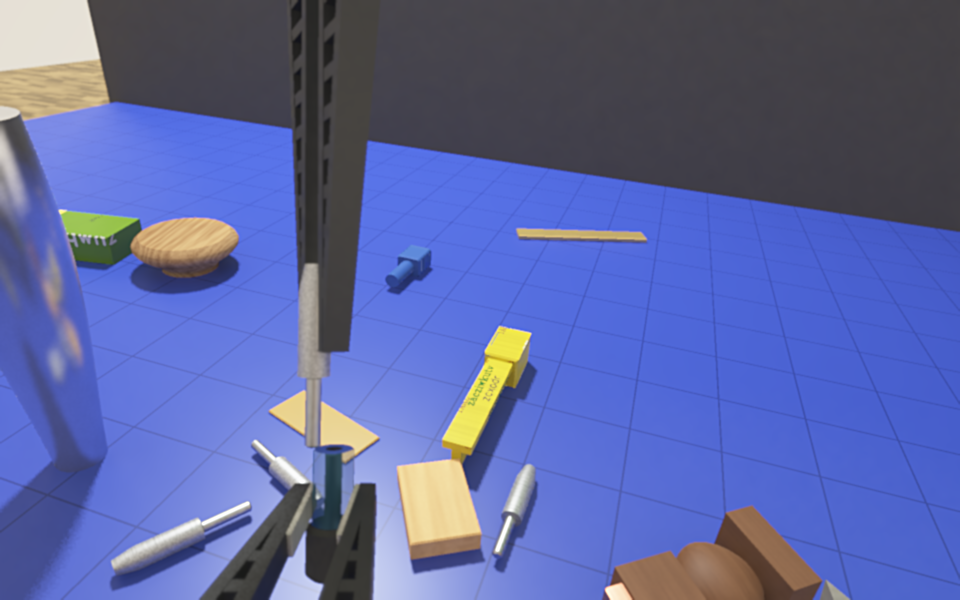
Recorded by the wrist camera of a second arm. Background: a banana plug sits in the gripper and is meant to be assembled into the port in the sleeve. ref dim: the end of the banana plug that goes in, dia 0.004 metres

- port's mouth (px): (334, 448)
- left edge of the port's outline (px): (325, 449)
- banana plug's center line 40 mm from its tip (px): (315, 289)
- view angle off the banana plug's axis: 75°
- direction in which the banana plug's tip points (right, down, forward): [-0.02, 1.00, 0.02]
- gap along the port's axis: 1 mm
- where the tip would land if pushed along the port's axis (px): (312, 451)

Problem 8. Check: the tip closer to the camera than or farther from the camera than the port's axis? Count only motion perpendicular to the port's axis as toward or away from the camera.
closer

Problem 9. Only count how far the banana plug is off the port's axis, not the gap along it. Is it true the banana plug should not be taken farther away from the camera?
No
